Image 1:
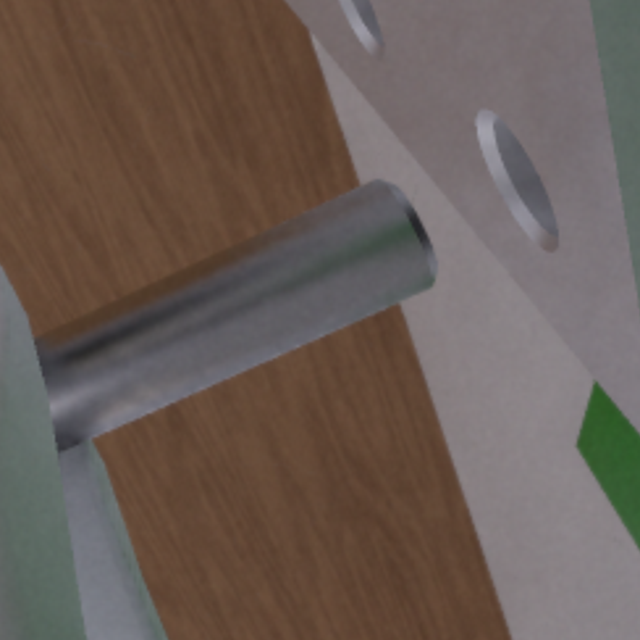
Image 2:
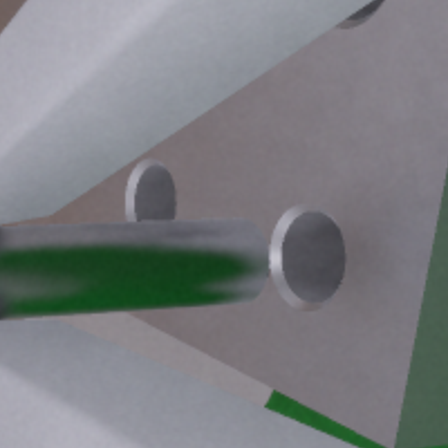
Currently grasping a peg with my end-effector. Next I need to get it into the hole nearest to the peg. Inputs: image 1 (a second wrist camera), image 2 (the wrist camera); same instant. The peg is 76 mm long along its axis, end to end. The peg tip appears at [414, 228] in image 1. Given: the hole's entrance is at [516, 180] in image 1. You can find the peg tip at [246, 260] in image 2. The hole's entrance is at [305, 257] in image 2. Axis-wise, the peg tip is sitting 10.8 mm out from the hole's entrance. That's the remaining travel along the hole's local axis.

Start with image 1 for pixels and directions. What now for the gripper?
It's lined up and straight, so push it straight in.
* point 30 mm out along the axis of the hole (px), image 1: [237, 306]
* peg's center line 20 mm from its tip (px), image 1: [231, 311]
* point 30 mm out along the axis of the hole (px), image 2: [131, 266]
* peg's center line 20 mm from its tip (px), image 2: [127, 266]
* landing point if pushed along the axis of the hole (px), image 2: [307, 257]
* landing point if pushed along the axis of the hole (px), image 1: [517, 181]
